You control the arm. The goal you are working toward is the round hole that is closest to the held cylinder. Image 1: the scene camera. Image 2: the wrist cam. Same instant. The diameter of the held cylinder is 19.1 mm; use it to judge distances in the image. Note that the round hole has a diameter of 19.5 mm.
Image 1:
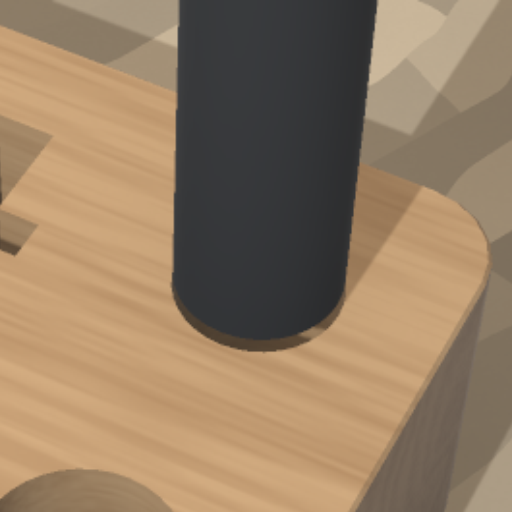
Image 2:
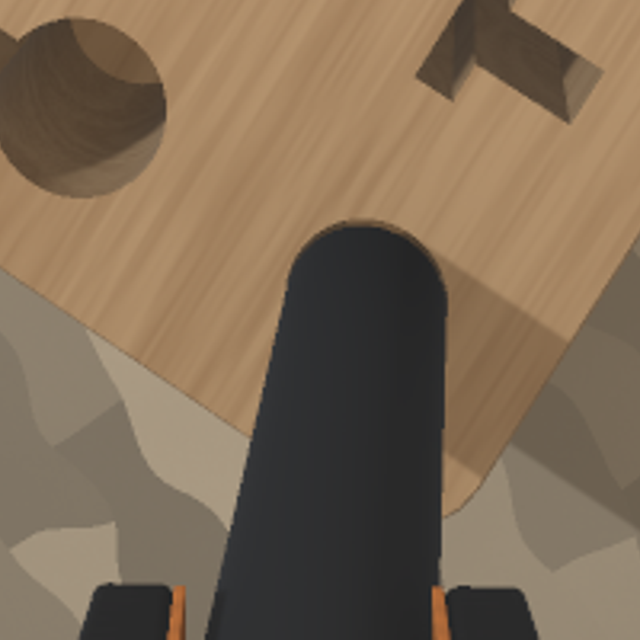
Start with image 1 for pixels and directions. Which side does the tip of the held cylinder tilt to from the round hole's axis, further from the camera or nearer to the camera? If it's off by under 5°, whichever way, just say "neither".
neither
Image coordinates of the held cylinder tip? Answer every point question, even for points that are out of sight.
x=258, y=283
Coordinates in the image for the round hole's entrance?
x=258, y=284
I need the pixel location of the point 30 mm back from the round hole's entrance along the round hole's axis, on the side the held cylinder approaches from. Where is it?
x=272, y=88
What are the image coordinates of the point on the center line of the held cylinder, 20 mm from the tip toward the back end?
x=267, y=156
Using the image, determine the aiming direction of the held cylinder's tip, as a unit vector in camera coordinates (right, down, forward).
[-0.03, 0.59, 0.80]
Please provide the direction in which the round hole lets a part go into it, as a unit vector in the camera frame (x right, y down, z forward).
[-0.03, 0.59, 0.80]
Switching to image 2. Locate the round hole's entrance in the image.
x=366, y=300
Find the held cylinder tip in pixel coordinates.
x=366, y=300
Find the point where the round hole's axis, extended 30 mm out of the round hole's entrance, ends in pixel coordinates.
x=350, y=425
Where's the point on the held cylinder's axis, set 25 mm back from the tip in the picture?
x=353, y=402
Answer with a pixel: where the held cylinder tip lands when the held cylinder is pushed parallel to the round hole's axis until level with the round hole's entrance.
x=366, y=300
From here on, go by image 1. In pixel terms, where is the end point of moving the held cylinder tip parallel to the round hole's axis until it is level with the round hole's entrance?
x=258, y=284
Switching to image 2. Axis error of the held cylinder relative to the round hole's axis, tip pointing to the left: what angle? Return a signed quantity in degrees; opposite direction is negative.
0
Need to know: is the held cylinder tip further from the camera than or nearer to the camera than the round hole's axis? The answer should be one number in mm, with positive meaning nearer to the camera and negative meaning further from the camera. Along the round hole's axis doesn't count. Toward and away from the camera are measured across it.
0
